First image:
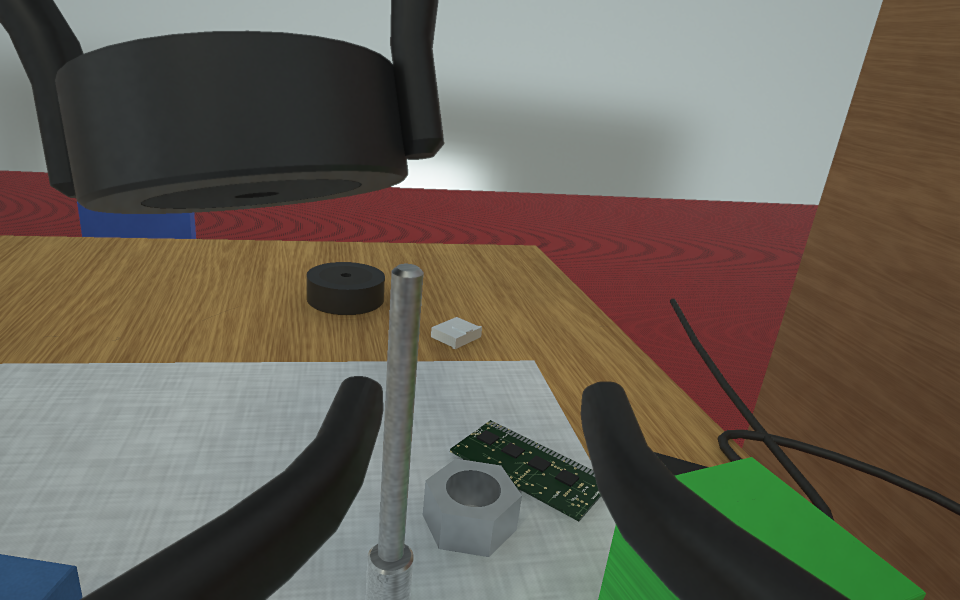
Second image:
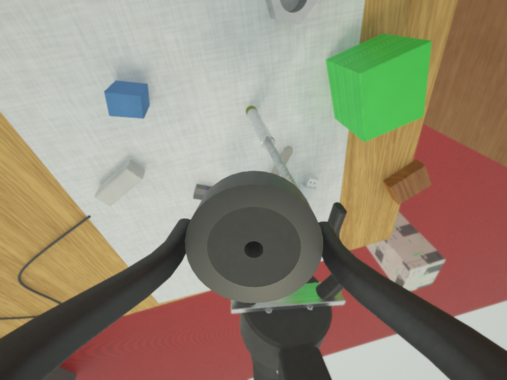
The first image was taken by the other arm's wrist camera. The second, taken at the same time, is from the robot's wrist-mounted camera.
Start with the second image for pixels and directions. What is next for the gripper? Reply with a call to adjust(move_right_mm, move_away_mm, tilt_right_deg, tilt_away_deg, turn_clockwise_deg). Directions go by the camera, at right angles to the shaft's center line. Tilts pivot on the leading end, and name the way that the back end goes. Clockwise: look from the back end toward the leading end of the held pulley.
adjust(24.4, 9.2, 5, 21, 0)
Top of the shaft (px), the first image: (407, 267)
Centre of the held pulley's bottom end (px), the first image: (257, 195)
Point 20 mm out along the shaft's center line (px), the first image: (414, 154)
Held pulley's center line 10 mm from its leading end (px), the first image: (247, 135)
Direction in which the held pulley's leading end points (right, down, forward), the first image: [0.12, 0.99, 0.10]
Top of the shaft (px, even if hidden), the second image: (301, 203)
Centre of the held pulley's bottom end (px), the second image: (254, 226)
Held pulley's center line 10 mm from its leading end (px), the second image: (254, 238)
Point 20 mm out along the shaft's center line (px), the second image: (317, 233)
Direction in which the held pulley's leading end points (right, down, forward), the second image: [0.01, -0.34, 0.94]
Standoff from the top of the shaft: 10.8 mm
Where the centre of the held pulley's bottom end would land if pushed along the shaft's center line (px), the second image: (249, 210)
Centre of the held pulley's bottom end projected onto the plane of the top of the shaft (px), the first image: (259, 255)
